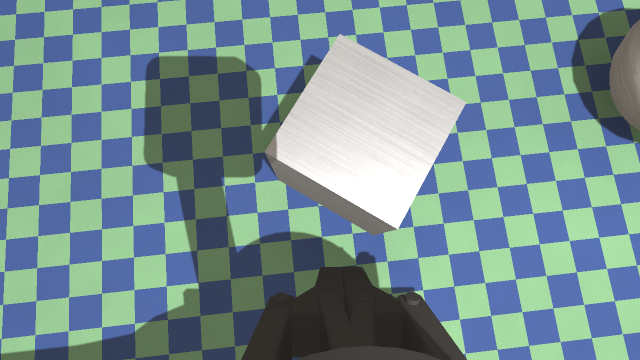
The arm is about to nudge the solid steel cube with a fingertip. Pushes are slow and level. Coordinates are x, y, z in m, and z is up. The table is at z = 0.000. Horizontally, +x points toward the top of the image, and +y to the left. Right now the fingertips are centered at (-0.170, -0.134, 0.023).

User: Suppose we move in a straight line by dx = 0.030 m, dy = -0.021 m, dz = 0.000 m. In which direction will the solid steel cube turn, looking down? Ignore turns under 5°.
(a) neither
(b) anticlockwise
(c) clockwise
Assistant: b

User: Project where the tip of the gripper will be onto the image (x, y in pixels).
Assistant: (393, 205)
